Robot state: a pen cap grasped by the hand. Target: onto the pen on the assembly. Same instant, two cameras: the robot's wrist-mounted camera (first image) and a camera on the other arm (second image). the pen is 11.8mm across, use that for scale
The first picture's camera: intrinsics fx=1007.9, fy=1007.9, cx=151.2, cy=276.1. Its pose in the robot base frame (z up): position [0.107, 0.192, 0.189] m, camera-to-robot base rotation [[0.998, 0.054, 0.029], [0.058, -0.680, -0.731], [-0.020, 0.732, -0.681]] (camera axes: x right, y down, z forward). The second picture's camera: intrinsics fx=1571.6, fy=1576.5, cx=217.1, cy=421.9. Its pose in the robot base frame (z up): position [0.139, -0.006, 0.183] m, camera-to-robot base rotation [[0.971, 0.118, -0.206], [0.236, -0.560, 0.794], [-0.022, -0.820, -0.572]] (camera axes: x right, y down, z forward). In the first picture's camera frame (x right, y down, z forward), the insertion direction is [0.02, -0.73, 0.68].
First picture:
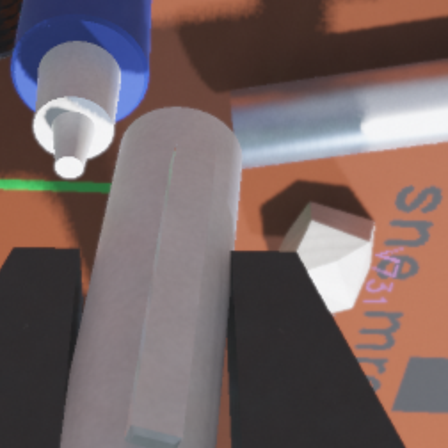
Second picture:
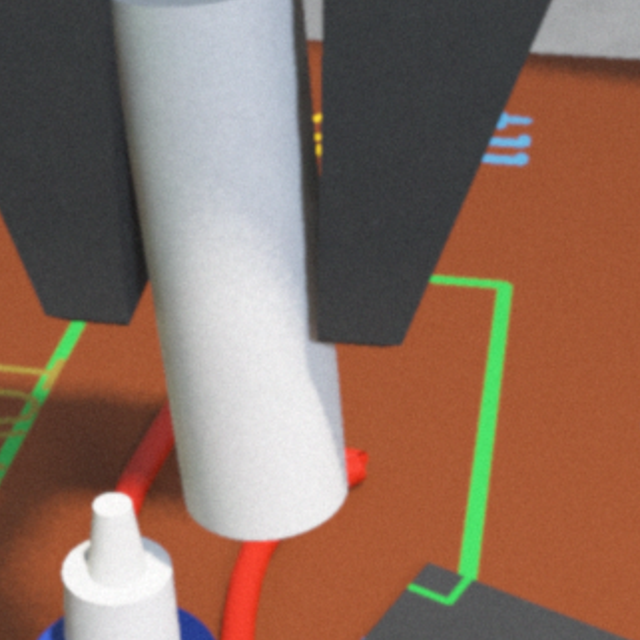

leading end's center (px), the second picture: (266, 492)
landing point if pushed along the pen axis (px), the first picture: (181, 150)
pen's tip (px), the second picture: (112, 504)
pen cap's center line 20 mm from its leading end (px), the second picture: (243, 308)
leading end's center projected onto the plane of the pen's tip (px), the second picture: (266, 499)
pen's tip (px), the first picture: (69, 167)
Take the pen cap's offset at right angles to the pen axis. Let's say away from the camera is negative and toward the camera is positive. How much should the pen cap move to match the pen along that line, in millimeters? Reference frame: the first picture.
-4.0 mm
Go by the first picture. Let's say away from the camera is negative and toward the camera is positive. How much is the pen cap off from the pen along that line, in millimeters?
+4.0 mm
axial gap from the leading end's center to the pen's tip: 0.9 mm
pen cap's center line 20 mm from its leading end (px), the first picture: (163, 269)
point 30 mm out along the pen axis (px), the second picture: (91, 222)
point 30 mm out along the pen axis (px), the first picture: (48, 349)
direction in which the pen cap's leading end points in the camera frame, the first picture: [0.12, -0.72, 0.68]
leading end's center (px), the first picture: (181, 155)
